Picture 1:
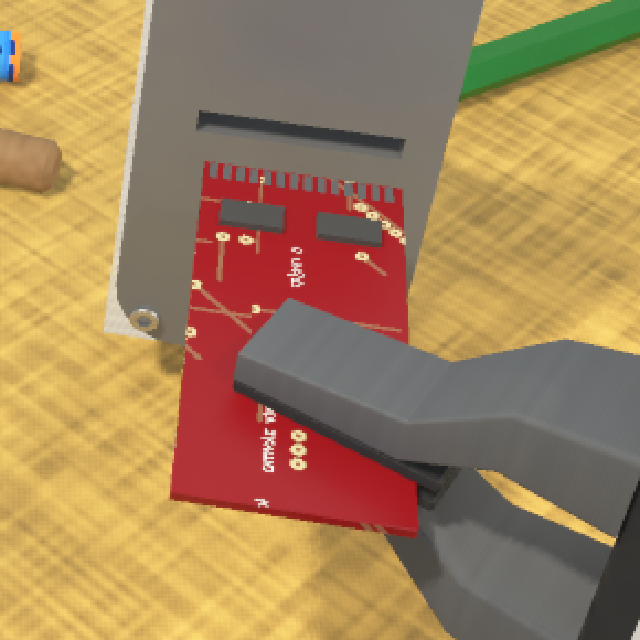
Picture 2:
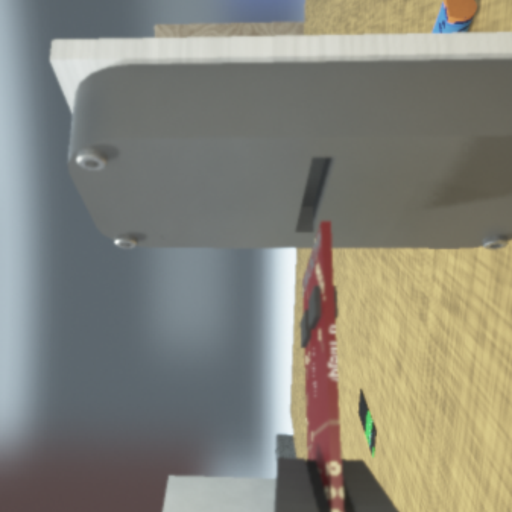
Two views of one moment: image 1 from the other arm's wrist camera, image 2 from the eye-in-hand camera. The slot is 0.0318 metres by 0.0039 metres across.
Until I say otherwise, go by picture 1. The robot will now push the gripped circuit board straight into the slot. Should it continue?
Yes. It's lined up and straight, so guide it straight in.
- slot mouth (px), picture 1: [299, 134]
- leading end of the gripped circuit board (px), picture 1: [302, 178]
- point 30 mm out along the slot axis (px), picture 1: [295, 256]
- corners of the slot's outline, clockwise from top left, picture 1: [198, 110], [405, 139], [400, 159], [195, 130]
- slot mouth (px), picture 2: [313, 199]
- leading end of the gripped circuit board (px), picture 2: [315, 253]
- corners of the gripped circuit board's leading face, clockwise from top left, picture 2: [321, 220], [331, 220], [310, 279], [302, 279]
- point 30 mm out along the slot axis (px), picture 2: [318, 353]
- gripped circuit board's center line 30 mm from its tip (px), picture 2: [320, 418]
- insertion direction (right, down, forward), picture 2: [0.03, -0.95, 0.31]
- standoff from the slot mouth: 0.0113 m
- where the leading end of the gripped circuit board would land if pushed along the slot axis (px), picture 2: [313, 198]
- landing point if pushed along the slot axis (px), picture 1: [303, 135]
